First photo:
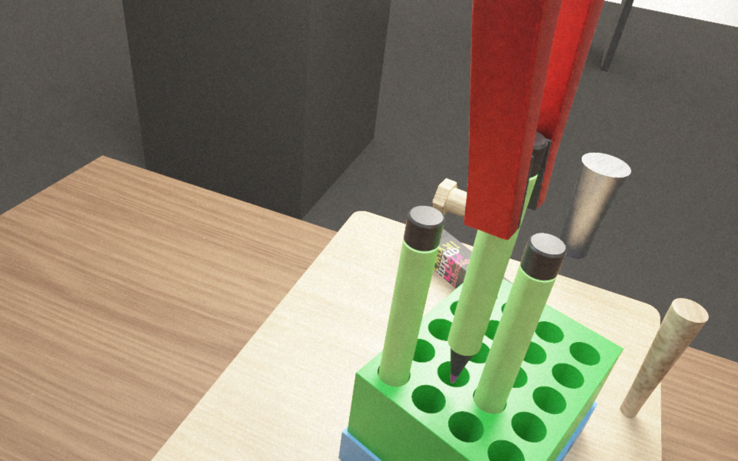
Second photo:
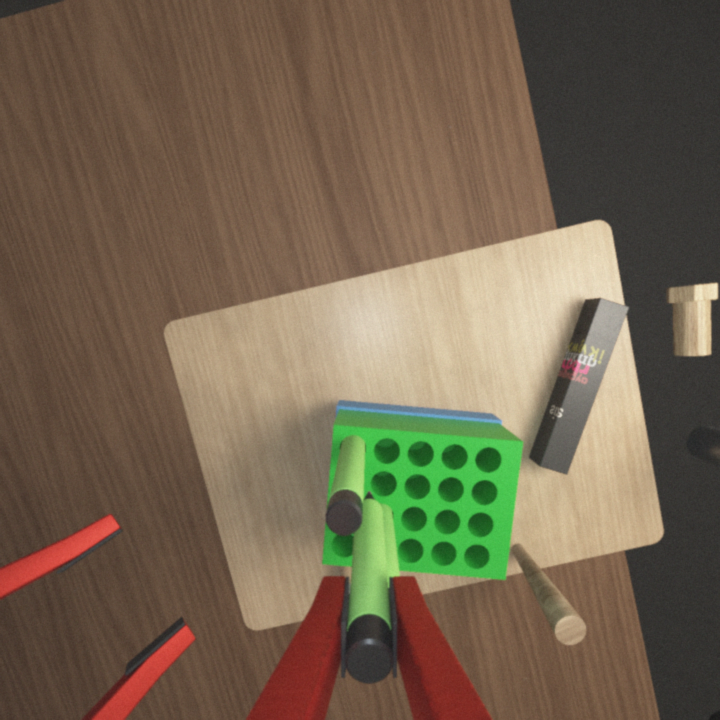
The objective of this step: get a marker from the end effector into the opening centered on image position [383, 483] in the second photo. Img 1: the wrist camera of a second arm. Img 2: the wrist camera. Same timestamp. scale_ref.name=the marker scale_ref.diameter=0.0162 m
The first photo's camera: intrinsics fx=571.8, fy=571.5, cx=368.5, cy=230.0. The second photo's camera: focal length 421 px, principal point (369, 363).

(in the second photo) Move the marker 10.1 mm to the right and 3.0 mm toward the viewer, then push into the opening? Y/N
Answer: Yes. It's already straight, so go ahead.
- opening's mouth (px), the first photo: (453, 373)
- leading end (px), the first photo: (452, 381)
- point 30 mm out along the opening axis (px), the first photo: (465, 335)
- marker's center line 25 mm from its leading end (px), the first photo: (462, 349)
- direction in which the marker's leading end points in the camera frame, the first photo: [-0.11, 0.80, 0.59]
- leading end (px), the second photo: (369, 492)
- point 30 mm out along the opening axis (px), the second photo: (385, 502)
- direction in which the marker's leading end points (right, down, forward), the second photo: [0.00, -0.10, 1.00]
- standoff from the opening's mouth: 5.6 mm
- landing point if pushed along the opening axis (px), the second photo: (369, 488)
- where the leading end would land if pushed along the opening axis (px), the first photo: (450, 388)
